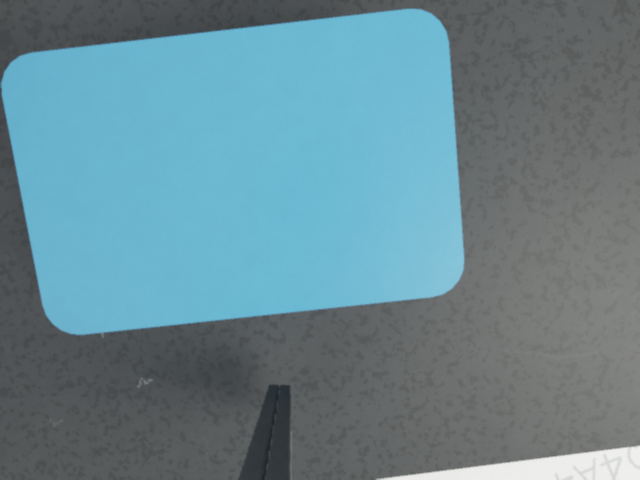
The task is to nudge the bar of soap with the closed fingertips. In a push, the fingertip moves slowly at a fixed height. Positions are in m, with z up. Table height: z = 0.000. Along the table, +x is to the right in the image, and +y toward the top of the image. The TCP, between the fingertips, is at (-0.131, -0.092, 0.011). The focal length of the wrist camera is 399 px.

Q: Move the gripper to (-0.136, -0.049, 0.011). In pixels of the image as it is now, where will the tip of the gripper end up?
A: (261, 251)

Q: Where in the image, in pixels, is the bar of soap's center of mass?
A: (249, 181)

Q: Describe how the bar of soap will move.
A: It slides along with almost no turn.
